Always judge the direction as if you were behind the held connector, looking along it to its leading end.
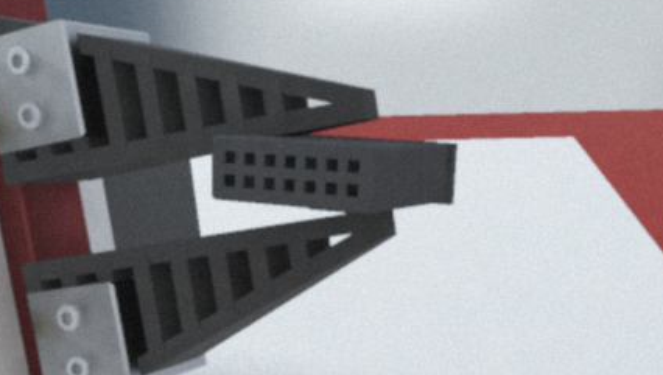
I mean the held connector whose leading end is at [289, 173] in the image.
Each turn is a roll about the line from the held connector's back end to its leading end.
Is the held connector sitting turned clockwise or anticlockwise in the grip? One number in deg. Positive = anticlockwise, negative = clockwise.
13
